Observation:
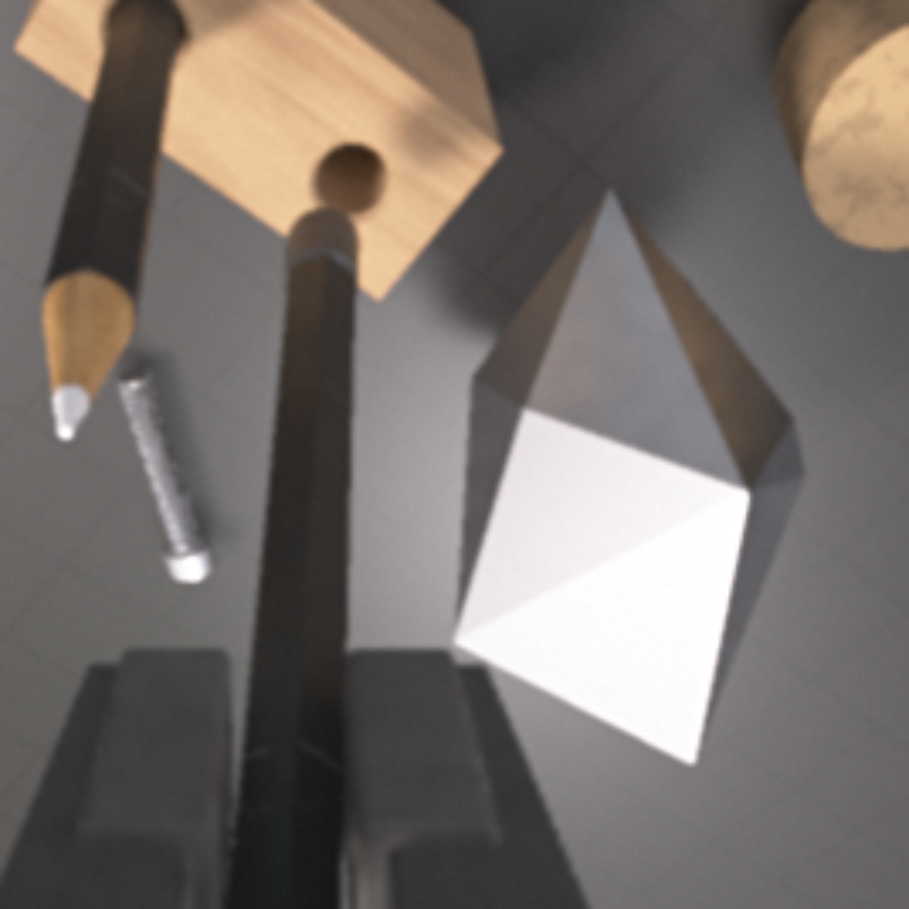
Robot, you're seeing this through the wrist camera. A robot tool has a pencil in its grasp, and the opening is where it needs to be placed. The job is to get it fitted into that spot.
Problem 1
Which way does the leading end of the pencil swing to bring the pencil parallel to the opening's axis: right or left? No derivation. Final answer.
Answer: left
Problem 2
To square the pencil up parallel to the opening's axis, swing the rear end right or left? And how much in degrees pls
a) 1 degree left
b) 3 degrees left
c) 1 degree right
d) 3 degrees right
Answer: d
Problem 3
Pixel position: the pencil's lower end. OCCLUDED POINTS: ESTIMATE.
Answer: (323, 239)
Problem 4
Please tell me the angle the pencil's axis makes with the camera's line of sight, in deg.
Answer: 24
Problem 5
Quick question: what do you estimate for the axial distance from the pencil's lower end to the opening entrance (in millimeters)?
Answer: 15.9
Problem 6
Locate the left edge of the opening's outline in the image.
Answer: (314, 185)
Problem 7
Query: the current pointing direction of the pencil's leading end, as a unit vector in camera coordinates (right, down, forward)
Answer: [0.05, -0.69, 0.72]
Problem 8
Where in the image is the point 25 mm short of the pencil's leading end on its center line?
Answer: (317, 341)
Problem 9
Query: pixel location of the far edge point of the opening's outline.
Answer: (353, 218)
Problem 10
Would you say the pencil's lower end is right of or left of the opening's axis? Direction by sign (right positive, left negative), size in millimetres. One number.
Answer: -3.9
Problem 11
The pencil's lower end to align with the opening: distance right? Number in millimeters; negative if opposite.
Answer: 3.9
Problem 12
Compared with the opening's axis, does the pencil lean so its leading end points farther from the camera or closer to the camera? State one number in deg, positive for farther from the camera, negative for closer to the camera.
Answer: 1
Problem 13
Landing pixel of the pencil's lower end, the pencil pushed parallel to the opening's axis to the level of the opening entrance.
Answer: (321, 183)
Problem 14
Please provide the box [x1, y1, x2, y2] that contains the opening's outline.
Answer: [314, 144, 389, 218]
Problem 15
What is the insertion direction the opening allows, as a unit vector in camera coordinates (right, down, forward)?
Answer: [0.00, -0.70, 0.71]
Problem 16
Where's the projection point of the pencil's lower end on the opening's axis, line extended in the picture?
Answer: (356, 238)
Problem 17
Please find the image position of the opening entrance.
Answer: (351, 182)
